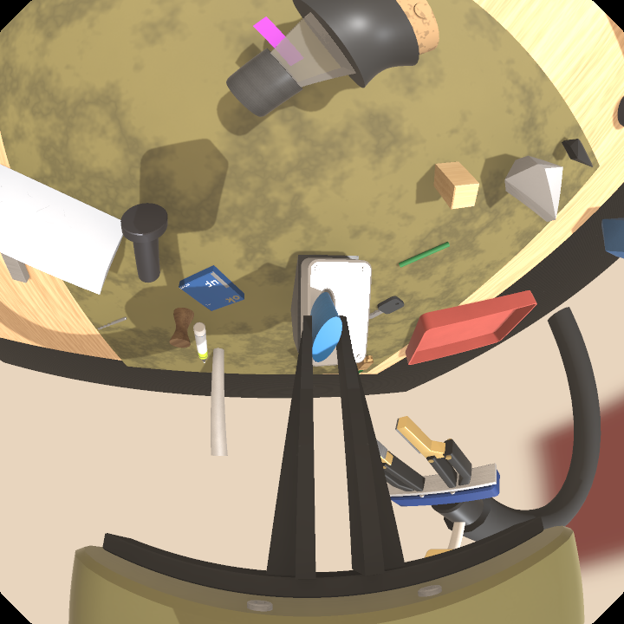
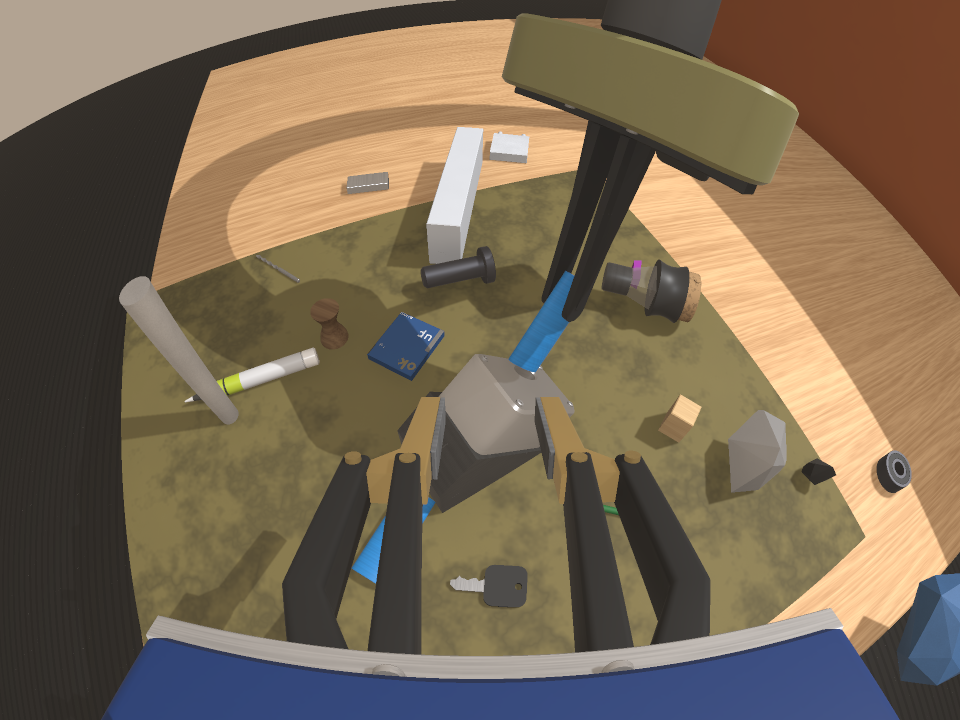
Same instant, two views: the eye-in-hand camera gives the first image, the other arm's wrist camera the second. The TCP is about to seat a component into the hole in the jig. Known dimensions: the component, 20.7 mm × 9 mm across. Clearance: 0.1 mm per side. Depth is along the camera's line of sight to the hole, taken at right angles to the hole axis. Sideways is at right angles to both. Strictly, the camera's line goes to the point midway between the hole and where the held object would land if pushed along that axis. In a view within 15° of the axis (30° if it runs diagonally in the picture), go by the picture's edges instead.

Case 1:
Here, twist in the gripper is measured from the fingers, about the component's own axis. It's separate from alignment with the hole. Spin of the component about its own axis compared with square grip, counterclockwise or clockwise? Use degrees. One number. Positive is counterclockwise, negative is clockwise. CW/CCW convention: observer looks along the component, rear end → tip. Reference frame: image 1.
-24
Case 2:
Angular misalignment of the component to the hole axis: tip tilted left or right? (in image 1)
right
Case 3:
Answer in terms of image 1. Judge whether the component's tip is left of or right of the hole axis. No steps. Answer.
left
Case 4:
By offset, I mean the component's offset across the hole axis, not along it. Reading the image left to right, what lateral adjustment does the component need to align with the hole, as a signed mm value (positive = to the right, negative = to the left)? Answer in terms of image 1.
+4 mm
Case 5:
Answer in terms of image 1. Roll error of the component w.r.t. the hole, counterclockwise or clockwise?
clockwise
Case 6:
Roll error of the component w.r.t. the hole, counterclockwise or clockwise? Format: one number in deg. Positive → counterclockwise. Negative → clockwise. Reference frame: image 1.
-24
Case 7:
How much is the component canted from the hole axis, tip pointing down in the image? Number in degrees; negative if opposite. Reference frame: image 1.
0
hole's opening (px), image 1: (326, 306)
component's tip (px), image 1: (320, 307)
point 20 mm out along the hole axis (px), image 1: (335, 314)
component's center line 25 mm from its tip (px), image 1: (322, 318)
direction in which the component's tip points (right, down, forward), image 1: [-0.02, -0.24, 0.97]
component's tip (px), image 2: (522, 365)
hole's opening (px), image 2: (526, 372)
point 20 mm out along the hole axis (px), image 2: (549, 347)
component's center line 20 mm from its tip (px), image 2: (541, 336)
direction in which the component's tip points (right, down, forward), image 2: [-0.51, 0.81, 0.29]
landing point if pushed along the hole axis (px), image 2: (521, 366)
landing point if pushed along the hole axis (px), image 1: (319, 307)
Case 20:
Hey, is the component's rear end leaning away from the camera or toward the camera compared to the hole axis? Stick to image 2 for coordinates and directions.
away
